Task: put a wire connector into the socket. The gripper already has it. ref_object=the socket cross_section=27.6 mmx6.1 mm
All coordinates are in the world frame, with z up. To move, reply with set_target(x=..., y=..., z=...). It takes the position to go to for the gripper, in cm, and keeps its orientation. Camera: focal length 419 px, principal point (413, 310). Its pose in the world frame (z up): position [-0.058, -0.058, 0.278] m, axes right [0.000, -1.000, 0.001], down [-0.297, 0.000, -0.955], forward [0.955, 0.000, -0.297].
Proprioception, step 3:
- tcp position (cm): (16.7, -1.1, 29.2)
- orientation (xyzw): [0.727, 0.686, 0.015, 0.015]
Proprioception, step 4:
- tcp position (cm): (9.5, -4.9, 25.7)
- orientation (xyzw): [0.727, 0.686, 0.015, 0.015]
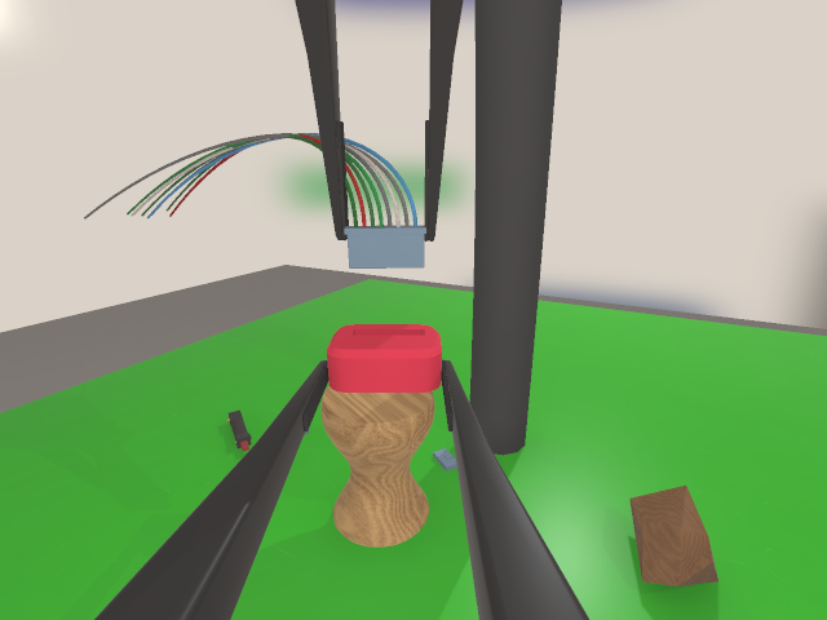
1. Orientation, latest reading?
[0.727, 0.686, 0.015, 0.015]

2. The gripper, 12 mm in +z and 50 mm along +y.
set_target(x=9.5, y=0.1, z=26.9)
